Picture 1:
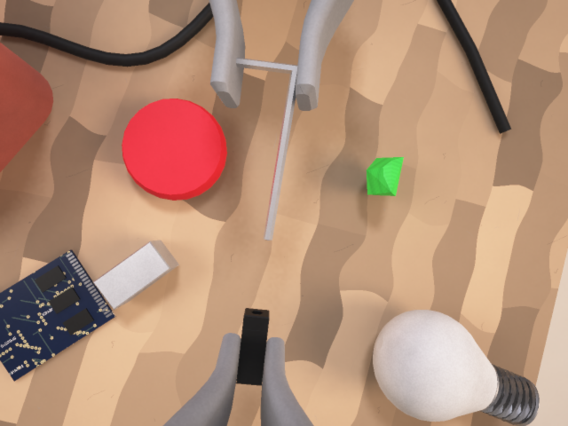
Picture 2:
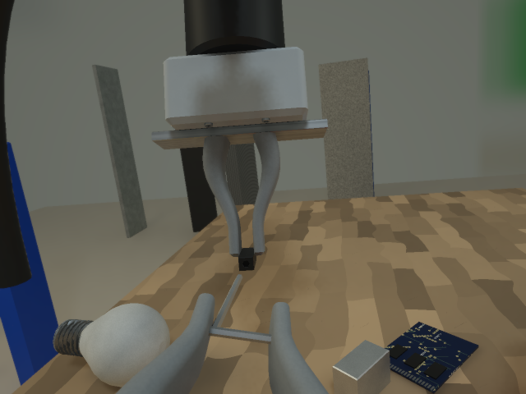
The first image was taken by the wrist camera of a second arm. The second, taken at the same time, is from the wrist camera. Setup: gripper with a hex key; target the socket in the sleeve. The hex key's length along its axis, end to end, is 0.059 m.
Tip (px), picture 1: (267, 239)
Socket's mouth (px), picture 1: (257, 312)
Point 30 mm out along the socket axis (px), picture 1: (266, 226)
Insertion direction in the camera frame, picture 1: [-0.12, 0.99, 0.08]
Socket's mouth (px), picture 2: (246, 264)
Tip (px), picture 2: (239, 276)
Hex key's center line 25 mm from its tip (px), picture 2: (230, 295)
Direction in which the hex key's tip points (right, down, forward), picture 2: [0.08, -0.12, 0.99]
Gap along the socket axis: 26 mm
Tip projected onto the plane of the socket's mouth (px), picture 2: (244, 263)
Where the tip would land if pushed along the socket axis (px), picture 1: (259, 313)
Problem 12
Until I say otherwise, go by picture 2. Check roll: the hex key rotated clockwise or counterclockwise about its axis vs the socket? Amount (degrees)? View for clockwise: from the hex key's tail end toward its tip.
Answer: Hard to tell from this view: probably between 43.0 degrees clockwise and 1.0 degrees counterclockwise. A closer look or another angle would help.
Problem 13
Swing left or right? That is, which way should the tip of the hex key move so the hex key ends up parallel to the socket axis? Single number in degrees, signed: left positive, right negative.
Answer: 2.3
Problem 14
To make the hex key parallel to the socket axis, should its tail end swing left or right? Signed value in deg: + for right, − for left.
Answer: 2.3
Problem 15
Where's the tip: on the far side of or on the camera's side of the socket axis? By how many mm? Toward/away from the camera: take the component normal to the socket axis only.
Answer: 0 mm
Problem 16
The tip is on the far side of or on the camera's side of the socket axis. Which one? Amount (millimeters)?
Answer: 0 mm
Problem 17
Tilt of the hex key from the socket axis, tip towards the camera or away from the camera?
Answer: Towards
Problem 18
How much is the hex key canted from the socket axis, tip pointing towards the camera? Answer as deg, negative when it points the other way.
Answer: 1.9
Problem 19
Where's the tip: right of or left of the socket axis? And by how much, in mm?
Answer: 1 mm left
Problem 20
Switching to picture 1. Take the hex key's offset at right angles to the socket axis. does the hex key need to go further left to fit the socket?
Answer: yes
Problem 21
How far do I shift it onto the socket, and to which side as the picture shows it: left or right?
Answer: 1 mm to the left
